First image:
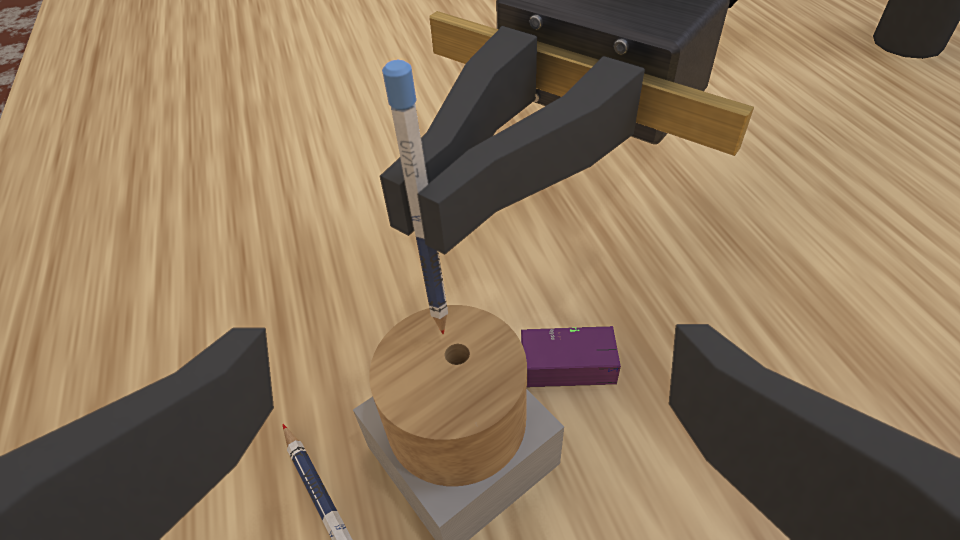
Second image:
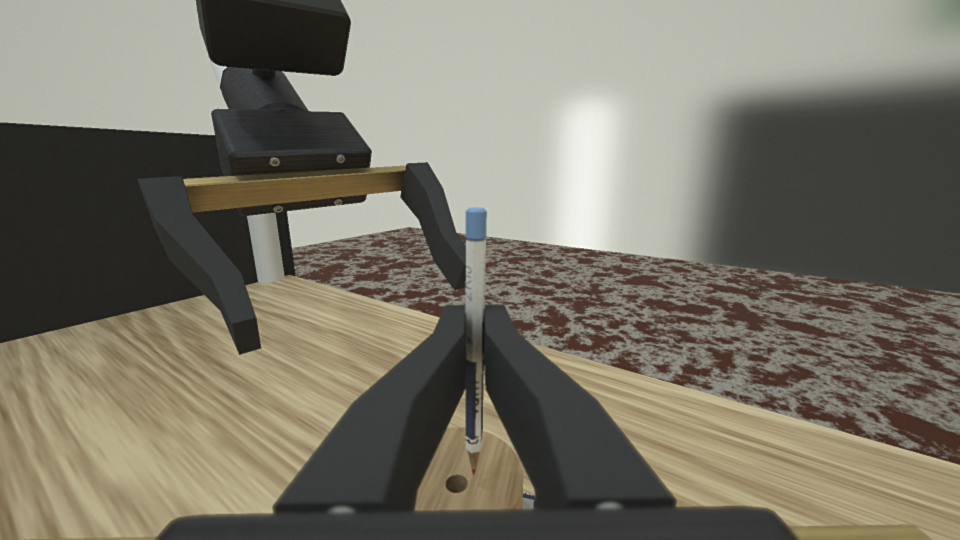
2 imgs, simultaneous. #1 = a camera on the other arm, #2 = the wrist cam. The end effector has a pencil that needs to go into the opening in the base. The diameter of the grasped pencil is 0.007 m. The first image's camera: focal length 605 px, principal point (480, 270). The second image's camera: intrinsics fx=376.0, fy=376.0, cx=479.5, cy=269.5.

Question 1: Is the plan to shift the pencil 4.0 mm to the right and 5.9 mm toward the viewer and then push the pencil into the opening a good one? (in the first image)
Yes. It's already straight, so go ahead.
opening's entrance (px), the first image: (457, 354)
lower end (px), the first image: (443, 333)
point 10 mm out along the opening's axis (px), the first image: (455, 338)
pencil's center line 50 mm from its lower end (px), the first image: (426, 236)
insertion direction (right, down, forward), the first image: [0.05, 0.67, 0.74]
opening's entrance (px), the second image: (456, 483)
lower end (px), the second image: (473, 474)
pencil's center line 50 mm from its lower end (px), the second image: (474, 363)
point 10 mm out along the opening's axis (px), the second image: (456, 463)
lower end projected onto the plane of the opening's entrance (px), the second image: (473, 486)
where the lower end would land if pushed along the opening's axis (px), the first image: (444, 342)
